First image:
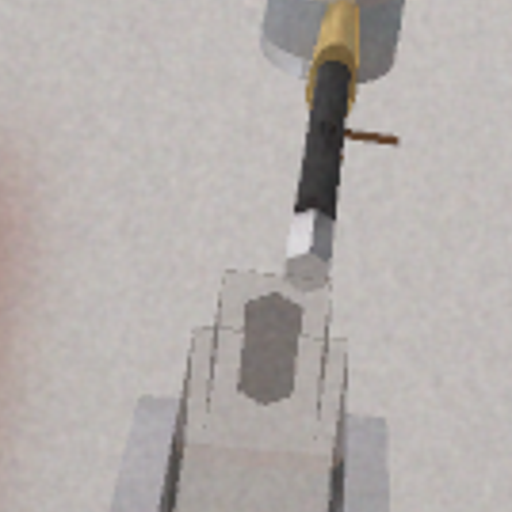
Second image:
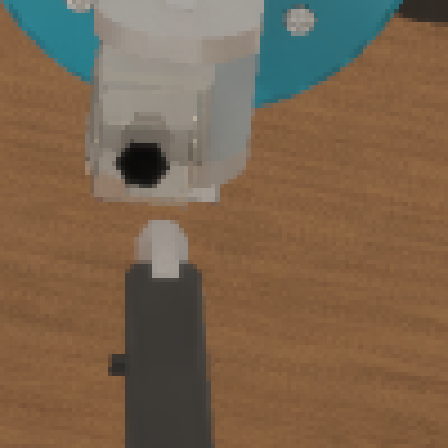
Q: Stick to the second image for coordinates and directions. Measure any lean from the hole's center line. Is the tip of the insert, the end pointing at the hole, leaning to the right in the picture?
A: No
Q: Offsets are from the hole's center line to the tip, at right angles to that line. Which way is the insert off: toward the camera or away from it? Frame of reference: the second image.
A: Away from the camera, 2.5 mm.
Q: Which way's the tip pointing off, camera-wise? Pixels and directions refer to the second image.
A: Toward the camera.
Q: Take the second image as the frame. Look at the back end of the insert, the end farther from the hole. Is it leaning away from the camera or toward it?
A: Away
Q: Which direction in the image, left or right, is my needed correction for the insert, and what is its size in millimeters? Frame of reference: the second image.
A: Left, 3.1 mm
